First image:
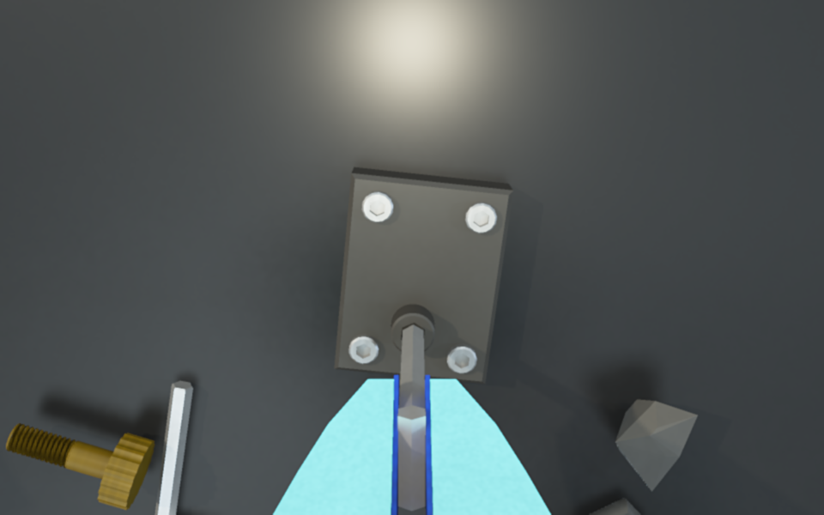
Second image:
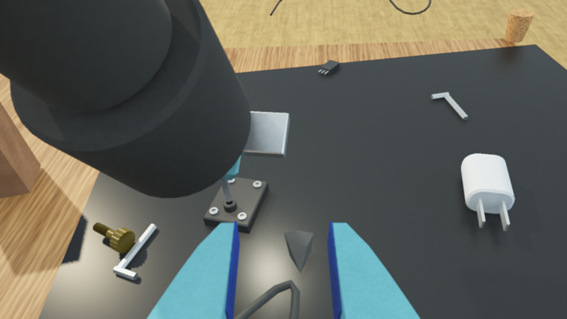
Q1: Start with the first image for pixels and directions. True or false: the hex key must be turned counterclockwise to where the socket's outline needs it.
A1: False
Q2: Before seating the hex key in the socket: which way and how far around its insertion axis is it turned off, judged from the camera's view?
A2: counterclockwise 6°
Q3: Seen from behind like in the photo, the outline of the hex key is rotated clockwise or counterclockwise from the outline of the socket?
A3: counterclockwise
